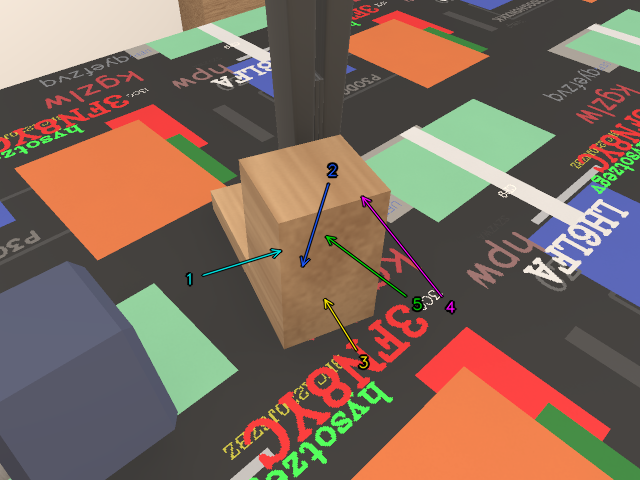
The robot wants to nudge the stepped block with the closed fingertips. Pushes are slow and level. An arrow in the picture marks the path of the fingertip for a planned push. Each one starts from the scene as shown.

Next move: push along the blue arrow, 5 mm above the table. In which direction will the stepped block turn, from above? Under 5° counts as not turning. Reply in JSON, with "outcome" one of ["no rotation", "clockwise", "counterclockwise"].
{"outcome": "counterclockwise"}

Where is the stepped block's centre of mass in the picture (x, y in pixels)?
(301, 238)

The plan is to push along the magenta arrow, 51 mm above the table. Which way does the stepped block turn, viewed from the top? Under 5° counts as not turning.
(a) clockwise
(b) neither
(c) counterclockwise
c
